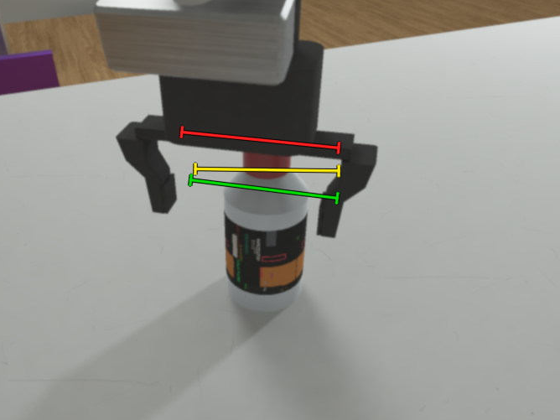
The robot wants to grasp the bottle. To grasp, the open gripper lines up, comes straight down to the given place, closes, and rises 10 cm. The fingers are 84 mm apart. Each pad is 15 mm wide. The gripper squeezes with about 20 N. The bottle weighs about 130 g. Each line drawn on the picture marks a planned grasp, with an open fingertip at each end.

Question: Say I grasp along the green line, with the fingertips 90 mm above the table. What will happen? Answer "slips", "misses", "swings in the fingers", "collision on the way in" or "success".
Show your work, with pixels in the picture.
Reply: Open fingertips: (190, 179) and (337, 198)
Way in: clear.
The fingers overlap it by 20 mm from their tips.
They meet a corner or a slope.
That's too steep for friction to hold.
Answer: slips
